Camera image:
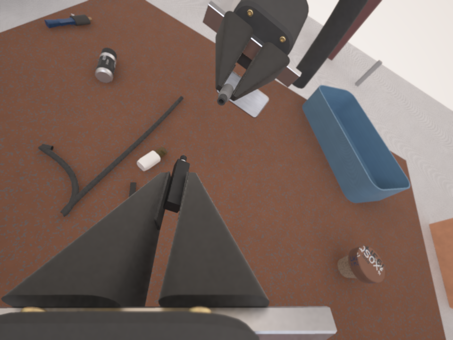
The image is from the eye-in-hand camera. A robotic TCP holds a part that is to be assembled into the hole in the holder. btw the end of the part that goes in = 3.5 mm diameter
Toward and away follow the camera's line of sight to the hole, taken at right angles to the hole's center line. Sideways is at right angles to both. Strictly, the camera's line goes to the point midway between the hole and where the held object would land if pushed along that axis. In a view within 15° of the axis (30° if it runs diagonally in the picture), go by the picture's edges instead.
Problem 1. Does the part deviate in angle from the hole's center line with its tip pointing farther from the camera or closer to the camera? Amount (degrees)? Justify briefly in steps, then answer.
Tip at (183, 157)
30 mm back along its center line: (173, 200)
If it were straight, that would be at (158, 200)
The difference has a component of 5.1 px closer to the camera
At about 1.21 px/mm, that's 5.1 / 1.21 = 4.2 mm
Its tail end leans asin(4.2 / 30) = 8° that way, so its tip points farther from the camera
So: farther, 8 degrees
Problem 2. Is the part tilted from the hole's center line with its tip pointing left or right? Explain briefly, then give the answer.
Tip at (183, 157)
30 mm back along its center line: (173, 200)
If it were straight, that would be at (158, 200)
The difference has a component of 13.7 px right
At about 2.3 px/mm, that's 13.7 / 2.3 = 6.0 mm
Its tail end leans asin(6.0 / 30) = 12° that way, so its tip points left
So: left
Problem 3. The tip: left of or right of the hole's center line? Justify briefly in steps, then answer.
Tip at (183, 157), hole at (221, 101)
Gap along the axis ≈ 68.5 mm
Pushed straight in, it lands at (217, 100)
Its miss has a component of 3.8 px left
Scale that way ≈ 1.34 px/mm
Offset = 3.8 / 1.34 = 2.8 mm
So: left
